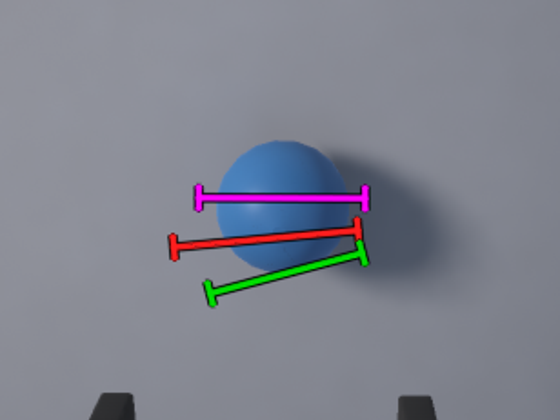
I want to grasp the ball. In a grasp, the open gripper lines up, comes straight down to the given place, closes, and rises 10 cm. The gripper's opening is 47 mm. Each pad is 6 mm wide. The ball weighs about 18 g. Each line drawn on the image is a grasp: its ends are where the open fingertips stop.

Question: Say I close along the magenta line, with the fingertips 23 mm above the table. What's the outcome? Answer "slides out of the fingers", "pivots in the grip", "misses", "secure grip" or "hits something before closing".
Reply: secure grip
